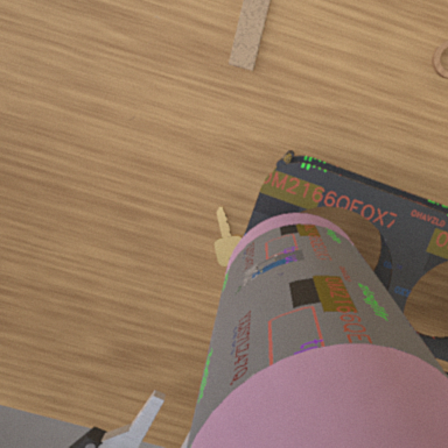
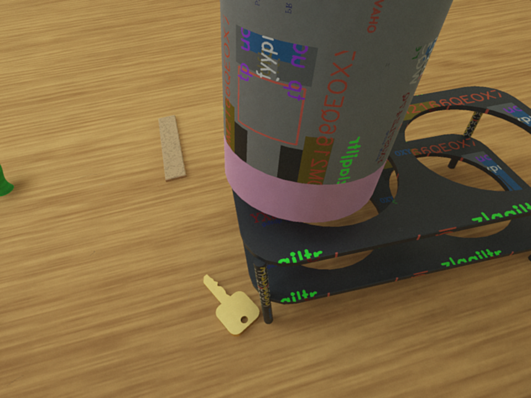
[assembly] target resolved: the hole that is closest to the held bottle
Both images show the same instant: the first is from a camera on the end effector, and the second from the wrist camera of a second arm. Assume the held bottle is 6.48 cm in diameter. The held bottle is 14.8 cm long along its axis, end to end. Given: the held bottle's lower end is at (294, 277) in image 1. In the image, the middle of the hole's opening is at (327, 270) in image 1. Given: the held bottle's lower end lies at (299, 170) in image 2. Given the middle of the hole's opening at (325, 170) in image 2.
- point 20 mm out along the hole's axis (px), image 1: (327, 287)
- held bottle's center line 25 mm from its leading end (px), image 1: (299, 301)
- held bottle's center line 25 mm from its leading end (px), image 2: (308, 119)
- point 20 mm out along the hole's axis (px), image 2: (329, 136)
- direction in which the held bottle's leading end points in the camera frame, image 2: [-0.07, 0.71, 0.70]
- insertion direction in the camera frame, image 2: [0.06, 0.66, 0.75]
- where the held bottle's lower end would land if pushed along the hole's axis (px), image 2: (298, 184)
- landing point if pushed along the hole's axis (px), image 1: (296, 270)
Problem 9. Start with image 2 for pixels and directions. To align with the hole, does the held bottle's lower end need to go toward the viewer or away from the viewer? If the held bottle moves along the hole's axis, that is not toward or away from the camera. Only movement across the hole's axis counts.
away
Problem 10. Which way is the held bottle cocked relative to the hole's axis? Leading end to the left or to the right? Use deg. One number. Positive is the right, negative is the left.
-7
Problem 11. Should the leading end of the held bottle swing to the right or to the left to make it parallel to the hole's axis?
right
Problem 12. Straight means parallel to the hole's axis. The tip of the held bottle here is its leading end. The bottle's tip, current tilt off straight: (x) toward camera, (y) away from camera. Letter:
x
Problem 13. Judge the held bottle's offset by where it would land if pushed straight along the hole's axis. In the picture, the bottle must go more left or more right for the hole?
More right
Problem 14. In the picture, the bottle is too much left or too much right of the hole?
Too much left
